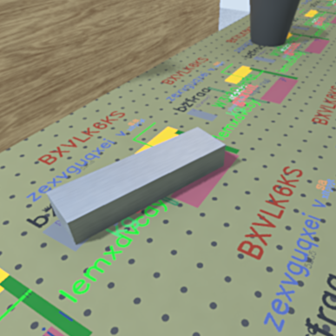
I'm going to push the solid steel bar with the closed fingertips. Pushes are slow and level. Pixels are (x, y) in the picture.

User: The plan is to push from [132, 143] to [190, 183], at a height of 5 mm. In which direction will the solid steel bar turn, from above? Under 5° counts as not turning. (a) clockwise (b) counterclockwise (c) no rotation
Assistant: a
